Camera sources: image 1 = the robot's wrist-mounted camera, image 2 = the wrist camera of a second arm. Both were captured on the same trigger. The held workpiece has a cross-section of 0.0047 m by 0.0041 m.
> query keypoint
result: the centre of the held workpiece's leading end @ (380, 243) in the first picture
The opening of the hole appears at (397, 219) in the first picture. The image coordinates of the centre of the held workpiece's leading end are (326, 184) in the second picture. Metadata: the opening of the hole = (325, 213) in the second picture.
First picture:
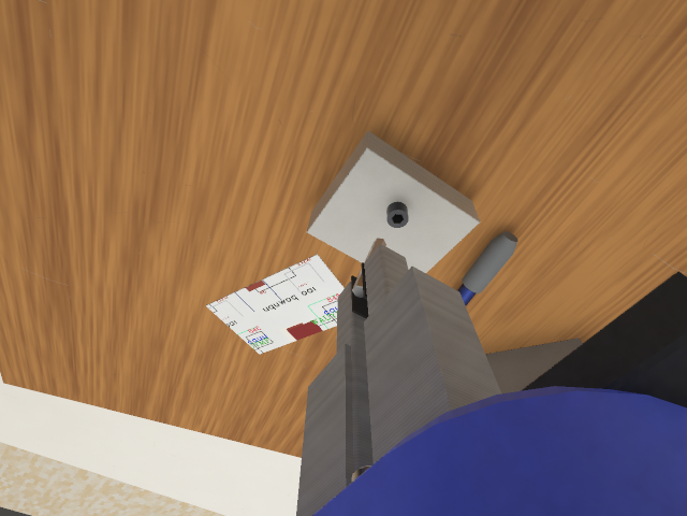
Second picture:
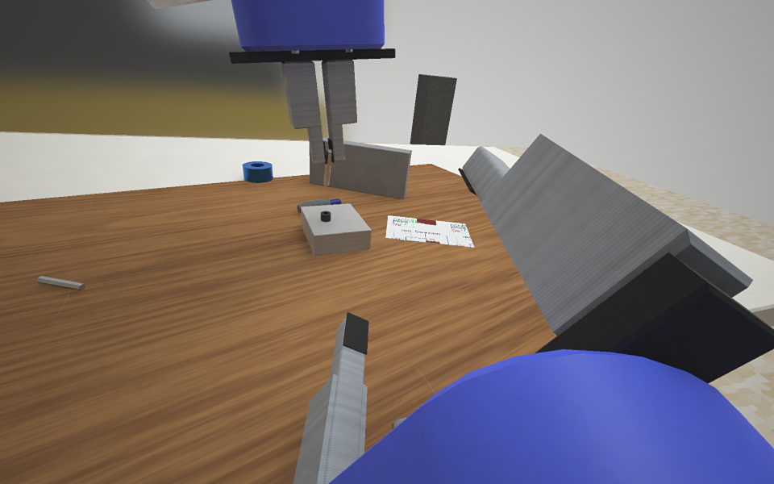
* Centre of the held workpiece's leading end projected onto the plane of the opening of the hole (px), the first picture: (379, 200)
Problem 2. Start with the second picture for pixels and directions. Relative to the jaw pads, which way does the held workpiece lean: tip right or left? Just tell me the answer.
Left
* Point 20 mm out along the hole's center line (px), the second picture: (326, 191)
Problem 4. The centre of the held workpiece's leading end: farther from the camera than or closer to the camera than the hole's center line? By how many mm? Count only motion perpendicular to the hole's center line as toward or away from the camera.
Closer, 12.0 mm
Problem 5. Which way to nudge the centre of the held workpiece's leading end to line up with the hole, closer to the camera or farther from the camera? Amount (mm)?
Farther, 12.0 mm
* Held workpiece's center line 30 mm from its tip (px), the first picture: (359, 291)
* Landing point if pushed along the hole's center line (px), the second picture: (325, 218)
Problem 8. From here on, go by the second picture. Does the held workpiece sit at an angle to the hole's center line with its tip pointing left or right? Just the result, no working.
Left
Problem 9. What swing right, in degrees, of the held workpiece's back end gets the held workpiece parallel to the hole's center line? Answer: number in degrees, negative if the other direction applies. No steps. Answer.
-4
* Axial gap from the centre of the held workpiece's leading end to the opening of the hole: 30.2 mm
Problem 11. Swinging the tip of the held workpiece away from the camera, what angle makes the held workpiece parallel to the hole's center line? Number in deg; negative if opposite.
-13
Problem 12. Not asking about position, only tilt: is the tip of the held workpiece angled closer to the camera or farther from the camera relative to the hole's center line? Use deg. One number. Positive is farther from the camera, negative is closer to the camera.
13
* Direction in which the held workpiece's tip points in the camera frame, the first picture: [0.27, -0.50, 0.82]
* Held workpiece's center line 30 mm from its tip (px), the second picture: (329, 151)
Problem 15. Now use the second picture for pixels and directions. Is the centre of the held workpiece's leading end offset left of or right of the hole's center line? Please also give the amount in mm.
Right, 0.1 mm
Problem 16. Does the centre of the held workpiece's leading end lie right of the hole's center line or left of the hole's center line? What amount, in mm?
Right, 0.1 mm
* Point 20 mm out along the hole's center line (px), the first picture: (399, 246)
